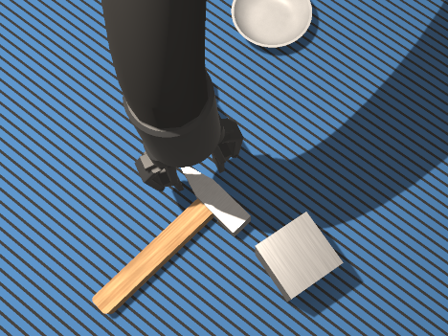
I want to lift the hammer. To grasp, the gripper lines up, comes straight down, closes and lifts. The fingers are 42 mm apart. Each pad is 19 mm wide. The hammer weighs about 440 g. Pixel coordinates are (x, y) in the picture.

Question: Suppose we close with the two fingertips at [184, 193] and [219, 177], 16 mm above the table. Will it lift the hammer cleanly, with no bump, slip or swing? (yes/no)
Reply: yes
